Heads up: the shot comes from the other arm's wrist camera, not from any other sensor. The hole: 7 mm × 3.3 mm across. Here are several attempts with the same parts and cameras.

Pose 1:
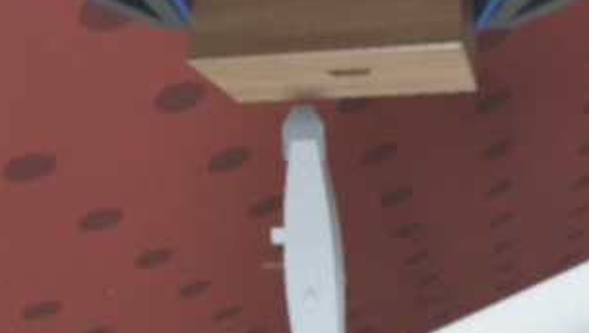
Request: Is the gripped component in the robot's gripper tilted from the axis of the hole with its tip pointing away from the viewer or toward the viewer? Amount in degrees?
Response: toward, 19°

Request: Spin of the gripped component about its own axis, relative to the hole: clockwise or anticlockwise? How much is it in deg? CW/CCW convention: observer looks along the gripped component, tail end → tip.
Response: clockwise, 2°

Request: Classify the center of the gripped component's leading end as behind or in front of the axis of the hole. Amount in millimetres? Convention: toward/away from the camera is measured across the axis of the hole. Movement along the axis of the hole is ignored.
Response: behind, 8.7 mm

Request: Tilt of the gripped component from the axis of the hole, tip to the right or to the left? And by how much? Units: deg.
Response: left, 5°

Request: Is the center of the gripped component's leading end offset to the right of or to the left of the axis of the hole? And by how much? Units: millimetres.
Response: left, 6.7 mm

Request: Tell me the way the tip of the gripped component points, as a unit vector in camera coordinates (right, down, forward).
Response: [-0.07, -0.99, -0.09]

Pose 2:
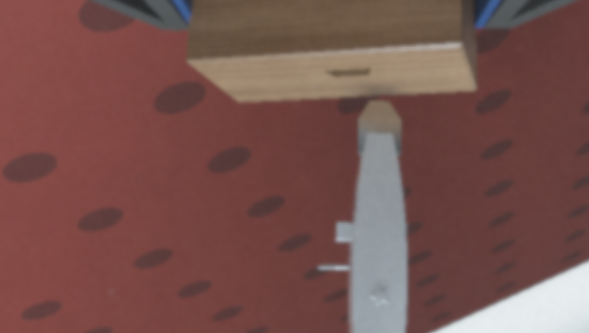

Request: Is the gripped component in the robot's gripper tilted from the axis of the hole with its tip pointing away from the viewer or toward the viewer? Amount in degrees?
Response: 0°

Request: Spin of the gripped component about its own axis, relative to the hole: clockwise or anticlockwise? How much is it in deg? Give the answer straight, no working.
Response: clockwise, 18°

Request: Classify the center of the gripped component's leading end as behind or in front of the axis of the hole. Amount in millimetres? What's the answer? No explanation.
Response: behind, 6.8 mm

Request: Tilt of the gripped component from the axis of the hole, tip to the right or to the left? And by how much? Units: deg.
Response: 0°

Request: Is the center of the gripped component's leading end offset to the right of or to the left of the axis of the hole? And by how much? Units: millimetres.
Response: right, 4.4 mm

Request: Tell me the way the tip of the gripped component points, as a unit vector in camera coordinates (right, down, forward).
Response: [0.03, -0.97, 0.24]

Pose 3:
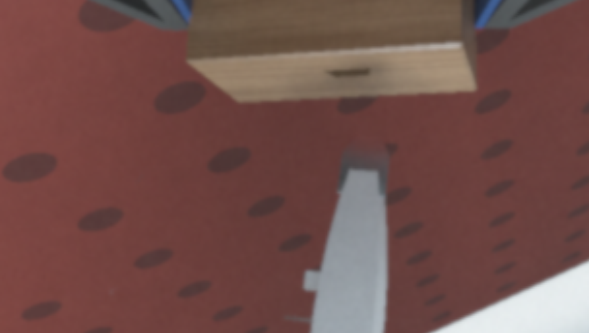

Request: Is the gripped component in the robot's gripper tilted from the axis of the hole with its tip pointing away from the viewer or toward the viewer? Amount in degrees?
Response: toward, 2°

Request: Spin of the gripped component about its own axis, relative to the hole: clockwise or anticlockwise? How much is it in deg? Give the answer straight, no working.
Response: 0°

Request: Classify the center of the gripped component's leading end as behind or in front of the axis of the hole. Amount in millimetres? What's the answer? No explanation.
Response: in front, 8.6 mm

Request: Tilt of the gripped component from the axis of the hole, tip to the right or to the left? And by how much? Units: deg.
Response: right, 6°

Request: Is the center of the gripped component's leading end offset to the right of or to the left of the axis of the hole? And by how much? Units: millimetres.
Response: right, 3.1 mm

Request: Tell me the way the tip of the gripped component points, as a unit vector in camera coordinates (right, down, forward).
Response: [0.12, -0.97, 0.20]

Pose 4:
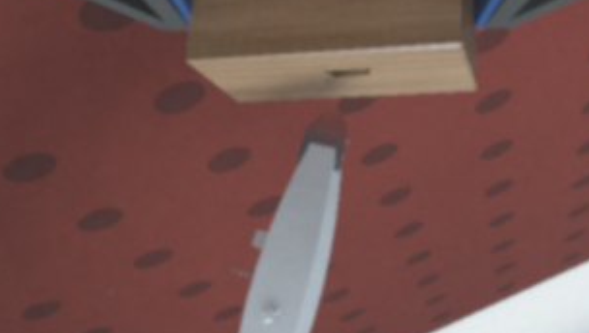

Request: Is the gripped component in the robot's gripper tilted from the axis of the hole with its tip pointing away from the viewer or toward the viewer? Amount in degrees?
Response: toward, 3°

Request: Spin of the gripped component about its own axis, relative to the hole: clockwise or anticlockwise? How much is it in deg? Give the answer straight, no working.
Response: anticlockwise, 2°

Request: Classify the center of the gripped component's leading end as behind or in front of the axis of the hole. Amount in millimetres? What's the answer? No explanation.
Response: in front, 1.1 mm

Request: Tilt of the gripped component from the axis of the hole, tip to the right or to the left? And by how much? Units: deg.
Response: right, 14°

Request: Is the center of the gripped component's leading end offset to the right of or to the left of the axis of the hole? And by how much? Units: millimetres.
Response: left, 1.8 mm

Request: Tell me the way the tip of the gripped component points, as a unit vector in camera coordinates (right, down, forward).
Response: [0.27, -0.95, 0.18]

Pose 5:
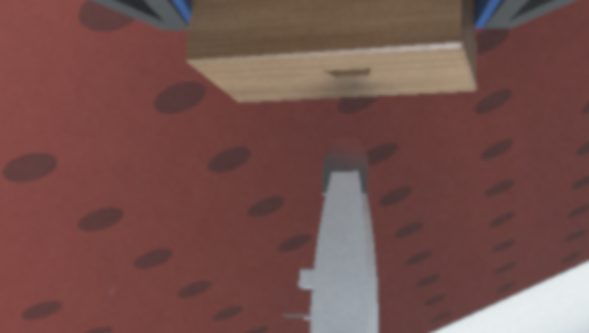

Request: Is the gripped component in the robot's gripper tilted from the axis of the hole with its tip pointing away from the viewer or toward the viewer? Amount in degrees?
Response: 0°

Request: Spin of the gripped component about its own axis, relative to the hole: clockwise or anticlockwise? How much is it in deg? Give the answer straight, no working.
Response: 0°

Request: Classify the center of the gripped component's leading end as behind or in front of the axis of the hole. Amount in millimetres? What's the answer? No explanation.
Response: 0.0 mm

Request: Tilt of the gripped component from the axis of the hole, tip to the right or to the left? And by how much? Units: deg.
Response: 0°

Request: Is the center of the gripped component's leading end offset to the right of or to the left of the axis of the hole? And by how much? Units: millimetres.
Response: 0.0 mm

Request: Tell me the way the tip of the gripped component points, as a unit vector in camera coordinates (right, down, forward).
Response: [0.03, -0.97, 0.24]

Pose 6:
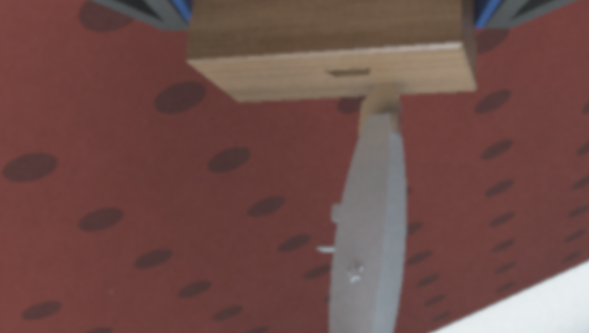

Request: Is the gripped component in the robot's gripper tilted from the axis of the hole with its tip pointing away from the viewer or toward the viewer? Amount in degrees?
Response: away, 6°

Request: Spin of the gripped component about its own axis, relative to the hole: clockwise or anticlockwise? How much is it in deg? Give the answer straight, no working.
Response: anticlockwise, 17°

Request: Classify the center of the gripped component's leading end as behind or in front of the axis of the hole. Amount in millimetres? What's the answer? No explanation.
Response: behind, 5.3 mm

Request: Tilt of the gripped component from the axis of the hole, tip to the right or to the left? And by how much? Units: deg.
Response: right, 5°

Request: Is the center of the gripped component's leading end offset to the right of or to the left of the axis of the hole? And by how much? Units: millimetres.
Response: right, 5.5 mm

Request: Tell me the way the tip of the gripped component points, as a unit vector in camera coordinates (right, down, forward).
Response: [0.12, -0.93, 0.34]

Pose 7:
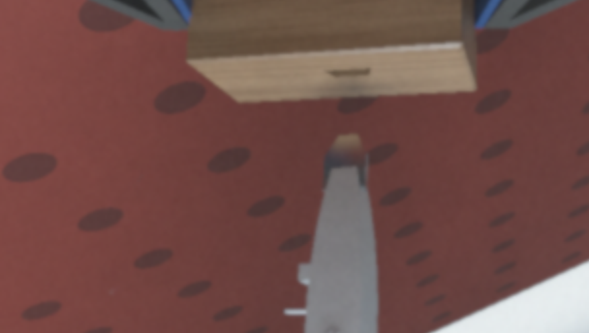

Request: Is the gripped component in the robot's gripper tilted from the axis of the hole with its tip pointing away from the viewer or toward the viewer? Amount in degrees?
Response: away, 7°

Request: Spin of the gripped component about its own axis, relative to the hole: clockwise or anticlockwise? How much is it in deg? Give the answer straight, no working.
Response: anticlockwise, 8°

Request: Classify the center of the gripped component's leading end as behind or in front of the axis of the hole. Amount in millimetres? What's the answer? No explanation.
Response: behind, 1.8 mm

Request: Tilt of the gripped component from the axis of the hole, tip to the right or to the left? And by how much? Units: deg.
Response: right, 1°

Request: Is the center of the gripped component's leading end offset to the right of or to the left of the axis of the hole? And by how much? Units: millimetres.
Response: right, 0.2 mm

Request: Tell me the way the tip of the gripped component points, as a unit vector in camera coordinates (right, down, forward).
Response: [0.05, -0.93, 0.35]

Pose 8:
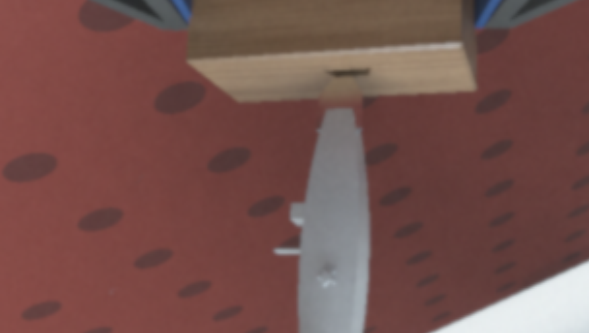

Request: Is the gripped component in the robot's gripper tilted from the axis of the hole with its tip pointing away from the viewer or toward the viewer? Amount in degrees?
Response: away, 7°

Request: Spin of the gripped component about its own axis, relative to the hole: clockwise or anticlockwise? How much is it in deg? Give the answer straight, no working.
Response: anticlockwise, 1°

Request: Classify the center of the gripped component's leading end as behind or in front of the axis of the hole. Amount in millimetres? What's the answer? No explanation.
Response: in front, 1.4 mm

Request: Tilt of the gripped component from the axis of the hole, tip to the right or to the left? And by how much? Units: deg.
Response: right, 2°

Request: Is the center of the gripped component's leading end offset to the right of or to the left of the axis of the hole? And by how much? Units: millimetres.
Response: left, 0.7 mm

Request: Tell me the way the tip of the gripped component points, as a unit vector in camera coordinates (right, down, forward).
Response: [0.06, -0.93, 0.35]
